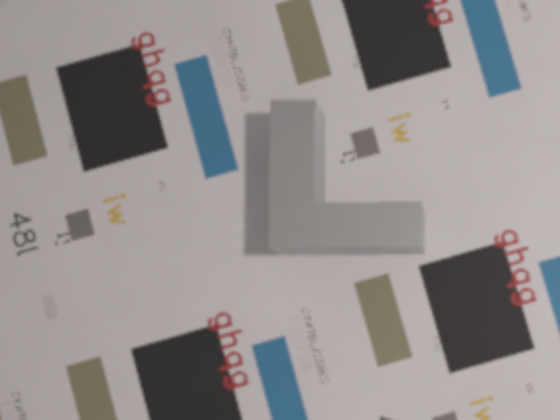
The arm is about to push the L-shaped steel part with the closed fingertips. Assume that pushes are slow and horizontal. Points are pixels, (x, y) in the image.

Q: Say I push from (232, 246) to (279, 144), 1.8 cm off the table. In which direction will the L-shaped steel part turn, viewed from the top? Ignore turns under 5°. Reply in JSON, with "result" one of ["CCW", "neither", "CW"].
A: {"result": "CW"}
